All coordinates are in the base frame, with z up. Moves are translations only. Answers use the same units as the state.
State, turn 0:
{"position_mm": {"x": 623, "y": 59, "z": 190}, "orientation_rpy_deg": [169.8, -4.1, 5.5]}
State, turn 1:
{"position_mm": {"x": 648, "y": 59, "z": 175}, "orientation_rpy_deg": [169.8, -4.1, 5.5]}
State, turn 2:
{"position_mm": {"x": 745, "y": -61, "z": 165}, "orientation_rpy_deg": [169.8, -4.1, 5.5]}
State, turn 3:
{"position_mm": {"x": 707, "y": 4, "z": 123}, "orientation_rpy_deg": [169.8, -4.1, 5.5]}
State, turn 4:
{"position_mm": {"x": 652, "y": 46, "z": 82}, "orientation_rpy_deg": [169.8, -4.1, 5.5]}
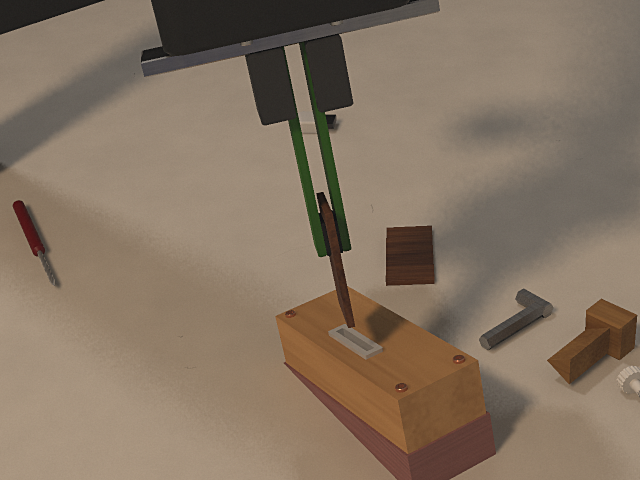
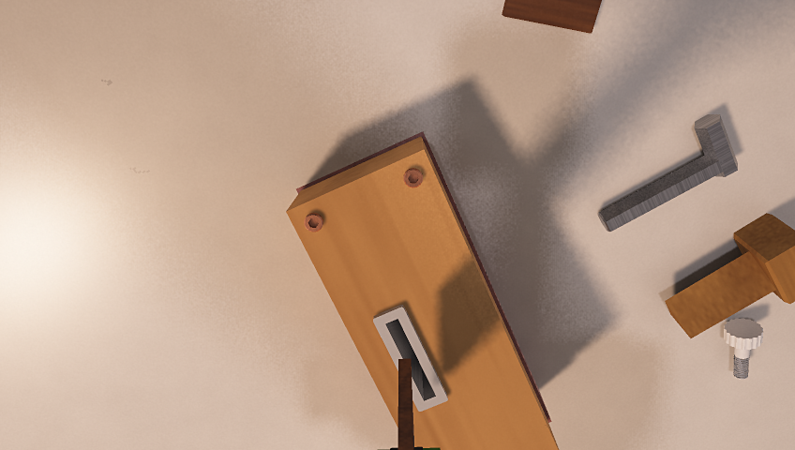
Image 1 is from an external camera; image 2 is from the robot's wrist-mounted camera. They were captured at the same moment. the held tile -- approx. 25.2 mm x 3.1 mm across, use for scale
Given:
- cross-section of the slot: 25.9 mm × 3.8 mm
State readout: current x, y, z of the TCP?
{"x": 652, "y": 46, "z": 82}
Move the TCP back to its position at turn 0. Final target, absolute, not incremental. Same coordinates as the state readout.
{"x": 623, "y": 59, "z": 190}
